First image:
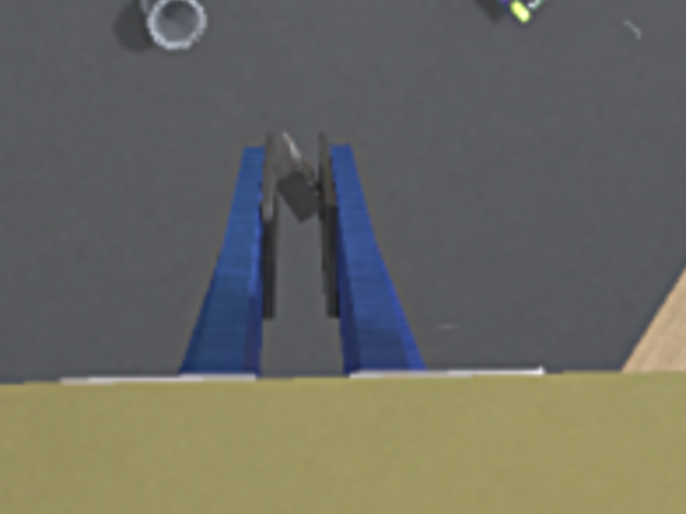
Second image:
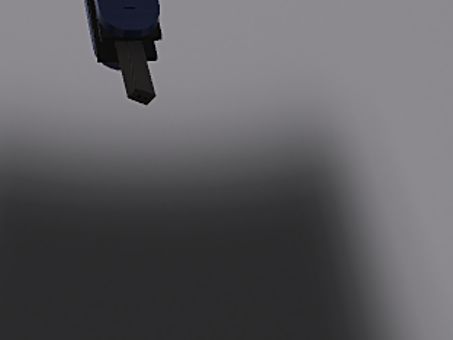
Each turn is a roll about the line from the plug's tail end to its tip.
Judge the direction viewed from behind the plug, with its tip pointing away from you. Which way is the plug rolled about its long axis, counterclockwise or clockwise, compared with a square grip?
counterclockwise

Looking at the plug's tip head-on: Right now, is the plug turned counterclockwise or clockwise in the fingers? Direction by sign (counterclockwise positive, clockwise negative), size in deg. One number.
-31

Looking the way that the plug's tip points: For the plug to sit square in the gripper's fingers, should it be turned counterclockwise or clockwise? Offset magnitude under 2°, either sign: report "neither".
clockwise
